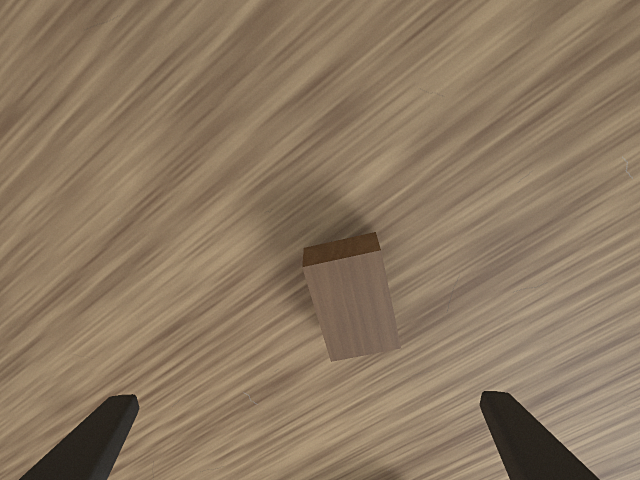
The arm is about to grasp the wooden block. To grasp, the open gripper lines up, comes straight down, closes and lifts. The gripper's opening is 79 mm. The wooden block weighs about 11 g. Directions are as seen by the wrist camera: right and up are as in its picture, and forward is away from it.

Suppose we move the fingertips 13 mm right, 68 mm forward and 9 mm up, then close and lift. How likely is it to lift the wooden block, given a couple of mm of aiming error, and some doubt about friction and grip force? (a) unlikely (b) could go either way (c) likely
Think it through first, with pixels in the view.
Open fingertips: (246, 313) and (447, 310)
Their height above the table: 4 mm
Way in: clear.
The fingers overlap it by 10 mm from their tips.
Width at the pads: 28 mm
Once gripped, the pads press on it about 10° from head-on.
Weight: about 11 g
Center of mass: (352, 298), 9 mm horizontally from the middle of where it's gripped
The pads can hold that.
Answer: c
